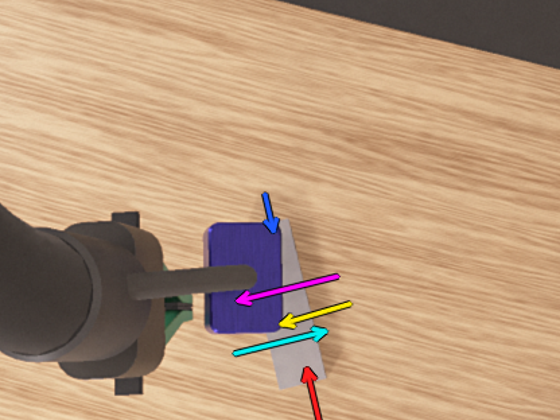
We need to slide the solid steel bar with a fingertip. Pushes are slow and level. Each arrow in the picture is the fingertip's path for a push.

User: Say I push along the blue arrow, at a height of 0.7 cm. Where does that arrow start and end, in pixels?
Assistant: From [265, 194] to [273, 231]

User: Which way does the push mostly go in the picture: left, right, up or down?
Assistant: down

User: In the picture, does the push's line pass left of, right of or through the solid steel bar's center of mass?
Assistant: Through it

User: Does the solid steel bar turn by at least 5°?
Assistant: No
